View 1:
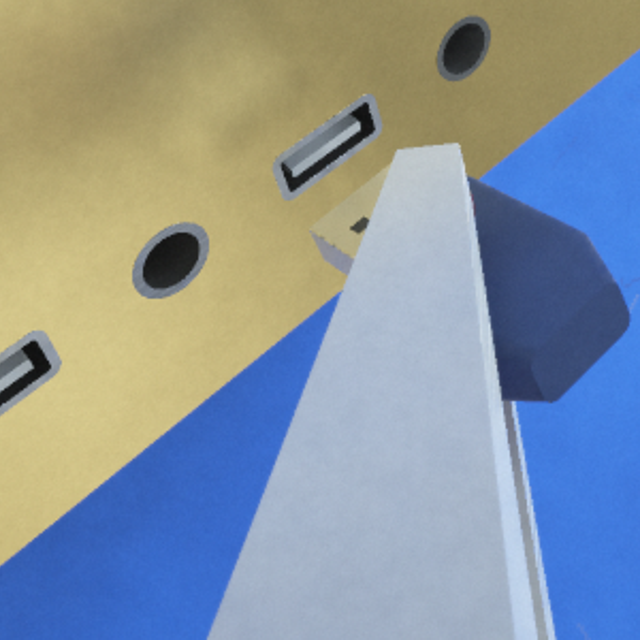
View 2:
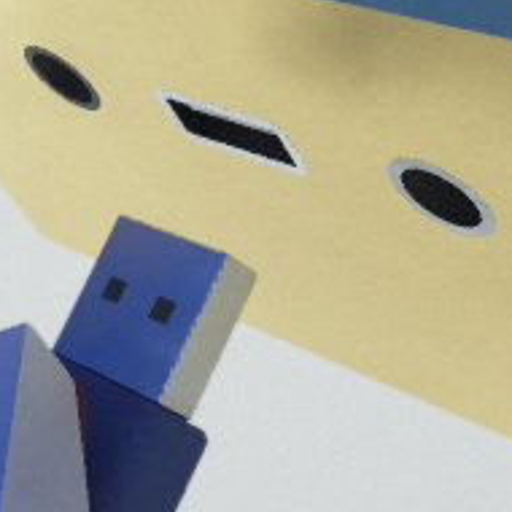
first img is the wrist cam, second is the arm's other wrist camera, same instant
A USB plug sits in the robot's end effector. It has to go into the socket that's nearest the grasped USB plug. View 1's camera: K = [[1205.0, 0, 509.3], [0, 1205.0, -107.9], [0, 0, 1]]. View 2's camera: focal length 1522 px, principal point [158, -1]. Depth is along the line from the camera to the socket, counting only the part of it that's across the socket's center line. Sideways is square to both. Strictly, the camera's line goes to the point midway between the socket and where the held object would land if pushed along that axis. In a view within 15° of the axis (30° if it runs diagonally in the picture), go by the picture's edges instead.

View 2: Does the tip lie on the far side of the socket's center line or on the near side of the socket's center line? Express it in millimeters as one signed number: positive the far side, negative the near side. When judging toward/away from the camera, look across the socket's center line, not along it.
-2
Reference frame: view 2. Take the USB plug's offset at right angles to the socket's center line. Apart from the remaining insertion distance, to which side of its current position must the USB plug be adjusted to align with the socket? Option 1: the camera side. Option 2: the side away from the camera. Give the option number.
2
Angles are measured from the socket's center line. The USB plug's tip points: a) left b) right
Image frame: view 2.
a
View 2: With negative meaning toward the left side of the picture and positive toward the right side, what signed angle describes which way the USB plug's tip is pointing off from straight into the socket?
-10°
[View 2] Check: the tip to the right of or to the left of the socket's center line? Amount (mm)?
right, 2 mm
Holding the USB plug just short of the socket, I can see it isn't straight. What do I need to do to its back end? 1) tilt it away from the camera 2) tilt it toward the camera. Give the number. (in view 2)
2
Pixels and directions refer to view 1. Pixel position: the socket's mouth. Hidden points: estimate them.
[329, 146]
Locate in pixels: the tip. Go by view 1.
[360, 208]
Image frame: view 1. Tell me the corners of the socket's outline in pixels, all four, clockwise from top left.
[279, 163], [367, 100], [375, 130], [290, 193]
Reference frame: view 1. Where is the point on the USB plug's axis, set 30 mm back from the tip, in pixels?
[541, 317]
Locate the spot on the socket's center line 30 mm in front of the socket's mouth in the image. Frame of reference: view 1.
[509, 287]
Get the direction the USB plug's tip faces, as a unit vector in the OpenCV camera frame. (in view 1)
[-0.62, -0.11, 0.78]
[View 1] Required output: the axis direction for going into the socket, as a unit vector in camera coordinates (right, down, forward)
[-0.68, -0.31, 0.66]
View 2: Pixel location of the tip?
[188, 242]
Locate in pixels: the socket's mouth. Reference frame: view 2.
[229, 131]
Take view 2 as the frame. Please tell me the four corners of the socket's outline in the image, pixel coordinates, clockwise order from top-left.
[163, 95], [275, 130], [298, 168], [187, 131]
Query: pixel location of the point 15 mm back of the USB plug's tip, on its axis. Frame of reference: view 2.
[99, 424]
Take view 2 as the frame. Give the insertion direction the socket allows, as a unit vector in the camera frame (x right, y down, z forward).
[0.57, -0.72, 0.40]
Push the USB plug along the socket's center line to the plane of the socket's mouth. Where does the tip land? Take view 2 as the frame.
[260, 141]
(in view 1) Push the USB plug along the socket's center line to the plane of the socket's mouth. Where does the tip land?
[305, 163]
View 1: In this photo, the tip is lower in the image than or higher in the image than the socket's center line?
lower
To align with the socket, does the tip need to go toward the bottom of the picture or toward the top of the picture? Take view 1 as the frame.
up
